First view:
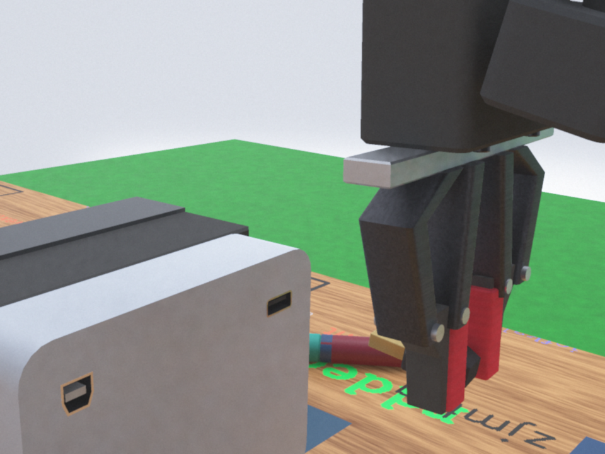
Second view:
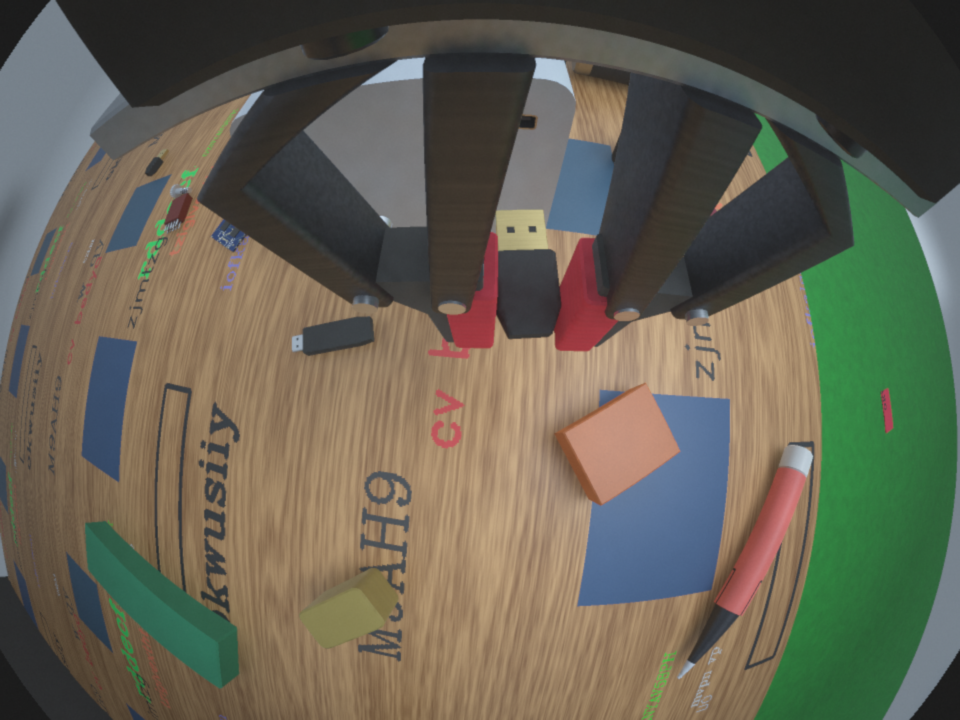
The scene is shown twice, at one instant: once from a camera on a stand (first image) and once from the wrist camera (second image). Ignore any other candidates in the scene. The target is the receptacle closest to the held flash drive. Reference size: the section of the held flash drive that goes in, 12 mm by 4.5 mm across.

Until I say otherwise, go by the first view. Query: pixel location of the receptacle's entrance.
(279, 303)
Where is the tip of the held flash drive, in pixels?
(377, 333)
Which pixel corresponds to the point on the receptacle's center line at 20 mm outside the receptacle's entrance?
(328, 317)
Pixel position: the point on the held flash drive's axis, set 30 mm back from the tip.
(468, 370)
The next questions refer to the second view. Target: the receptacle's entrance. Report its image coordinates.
(515, 121)
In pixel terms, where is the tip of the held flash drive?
(518, 213)
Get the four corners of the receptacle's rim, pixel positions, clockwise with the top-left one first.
(494, 114), (536, 116), (534, 128), (494, 126)
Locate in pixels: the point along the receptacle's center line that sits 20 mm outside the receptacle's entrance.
(516, 162)
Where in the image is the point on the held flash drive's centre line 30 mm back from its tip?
(529, 329)
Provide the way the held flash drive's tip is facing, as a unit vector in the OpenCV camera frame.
[-0.06, -1.00, 0.08]
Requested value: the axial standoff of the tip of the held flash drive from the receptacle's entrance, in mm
39 mm
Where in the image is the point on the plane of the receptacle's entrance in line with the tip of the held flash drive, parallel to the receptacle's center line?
(515, 121)
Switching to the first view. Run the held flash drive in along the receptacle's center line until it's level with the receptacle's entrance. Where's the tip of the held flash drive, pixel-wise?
(279, 303)
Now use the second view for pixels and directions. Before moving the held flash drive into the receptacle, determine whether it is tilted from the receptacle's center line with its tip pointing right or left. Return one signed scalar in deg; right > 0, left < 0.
-4
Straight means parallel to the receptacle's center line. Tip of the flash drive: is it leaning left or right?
Left.
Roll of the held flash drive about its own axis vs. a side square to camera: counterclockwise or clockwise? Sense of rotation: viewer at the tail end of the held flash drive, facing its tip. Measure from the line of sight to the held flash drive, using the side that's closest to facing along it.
clockwise
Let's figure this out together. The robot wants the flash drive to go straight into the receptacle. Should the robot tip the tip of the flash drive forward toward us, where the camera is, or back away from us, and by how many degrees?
Back away from us, 9 degrees.
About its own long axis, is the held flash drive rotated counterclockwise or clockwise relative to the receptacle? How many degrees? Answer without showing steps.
0°
